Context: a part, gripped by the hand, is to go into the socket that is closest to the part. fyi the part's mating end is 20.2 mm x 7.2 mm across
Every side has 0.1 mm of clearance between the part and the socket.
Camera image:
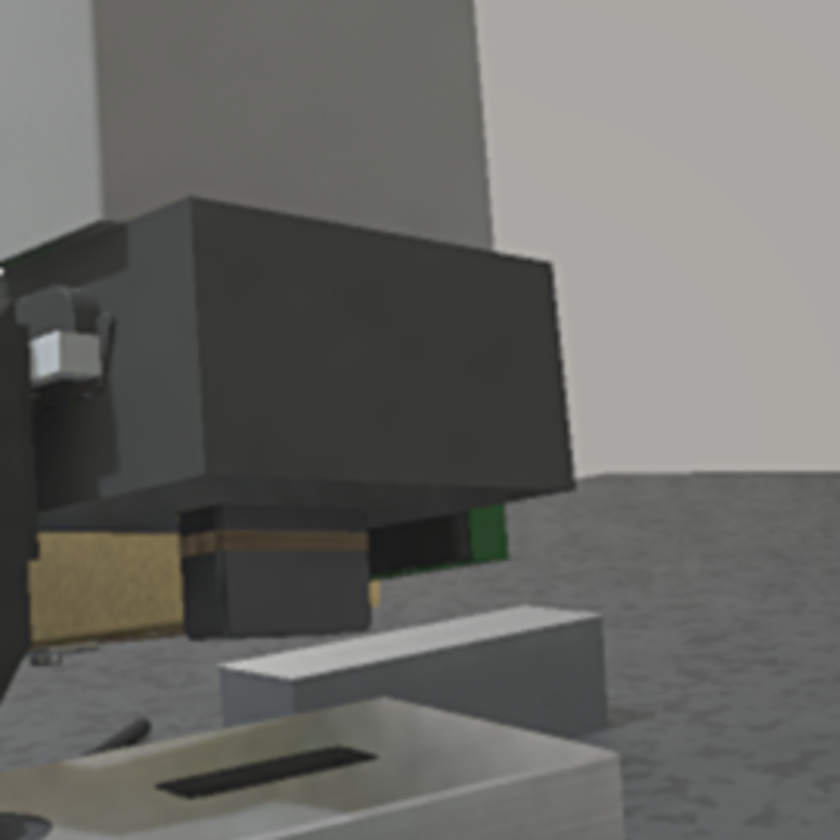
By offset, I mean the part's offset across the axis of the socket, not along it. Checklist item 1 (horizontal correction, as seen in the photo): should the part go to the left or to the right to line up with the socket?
Left

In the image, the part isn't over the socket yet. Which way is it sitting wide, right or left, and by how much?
Right, 2.3 mm

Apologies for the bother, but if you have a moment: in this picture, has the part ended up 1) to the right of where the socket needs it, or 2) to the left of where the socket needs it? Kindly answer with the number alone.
1

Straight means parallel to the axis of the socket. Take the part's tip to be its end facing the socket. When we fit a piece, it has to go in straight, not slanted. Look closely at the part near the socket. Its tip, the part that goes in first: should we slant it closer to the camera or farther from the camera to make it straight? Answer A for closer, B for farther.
B

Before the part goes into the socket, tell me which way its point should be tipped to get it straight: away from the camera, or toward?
Away

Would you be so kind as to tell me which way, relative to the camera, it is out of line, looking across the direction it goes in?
Away from the camera
